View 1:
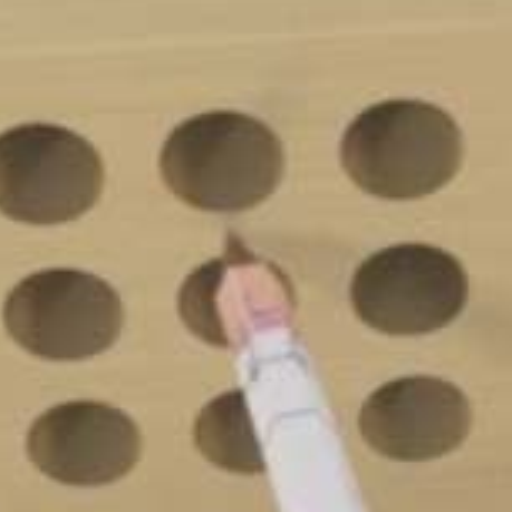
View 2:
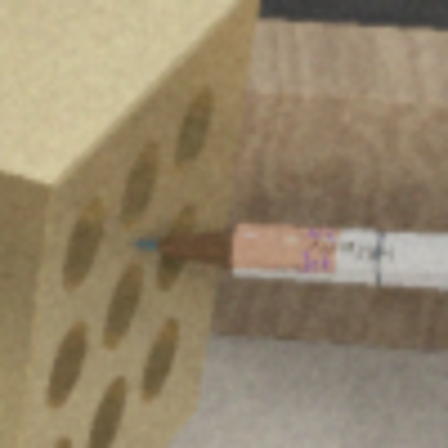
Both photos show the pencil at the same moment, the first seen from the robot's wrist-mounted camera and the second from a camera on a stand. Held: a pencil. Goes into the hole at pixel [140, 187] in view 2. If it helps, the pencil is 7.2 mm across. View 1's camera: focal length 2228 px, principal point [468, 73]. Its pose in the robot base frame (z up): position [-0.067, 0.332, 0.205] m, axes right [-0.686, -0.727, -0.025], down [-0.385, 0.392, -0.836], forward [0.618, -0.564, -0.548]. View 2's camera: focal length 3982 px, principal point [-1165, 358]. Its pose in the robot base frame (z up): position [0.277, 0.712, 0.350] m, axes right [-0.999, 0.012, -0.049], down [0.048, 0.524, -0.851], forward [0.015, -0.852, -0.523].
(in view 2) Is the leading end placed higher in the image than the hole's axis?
No
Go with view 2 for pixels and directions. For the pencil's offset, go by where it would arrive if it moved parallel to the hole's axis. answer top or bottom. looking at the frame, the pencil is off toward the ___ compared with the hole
bottom
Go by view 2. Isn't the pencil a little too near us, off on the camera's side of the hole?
No
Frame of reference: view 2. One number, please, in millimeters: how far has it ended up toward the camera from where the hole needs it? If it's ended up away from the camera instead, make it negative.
-4 mm
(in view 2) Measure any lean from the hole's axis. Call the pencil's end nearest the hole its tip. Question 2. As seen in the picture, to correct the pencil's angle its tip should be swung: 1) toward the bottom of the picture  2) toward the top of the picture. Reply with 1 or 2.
2
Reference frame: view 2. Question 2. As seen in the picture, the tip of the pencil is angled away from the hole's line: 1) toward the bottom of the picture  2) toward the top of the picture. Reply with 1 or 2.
1
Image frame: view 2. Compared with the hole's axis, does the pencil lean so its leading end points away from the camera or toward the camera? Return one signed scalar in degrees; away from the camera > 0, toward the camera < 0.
-4
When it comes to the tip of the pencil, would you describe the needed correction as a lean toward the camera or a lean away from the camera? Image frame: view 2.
Away
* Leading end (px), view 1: [228, 230]
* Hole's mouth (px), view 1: [222, 162]
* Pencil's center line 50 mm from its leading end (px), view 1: [312, 477]
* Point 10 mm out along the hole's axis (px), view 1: [221, 217]
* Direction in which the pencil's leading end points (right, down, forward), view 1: [-0.25, -0.39, 0.89]
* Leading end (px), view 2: [133, 243]
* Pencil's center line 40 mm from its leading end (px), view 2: [429, 261]
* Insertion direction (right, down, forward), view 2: [-0.79, -0.29, 0.54]
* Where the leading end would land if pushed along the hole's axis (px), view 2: [131, 243]
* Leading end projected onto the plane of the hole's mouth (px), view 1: [228, 229]
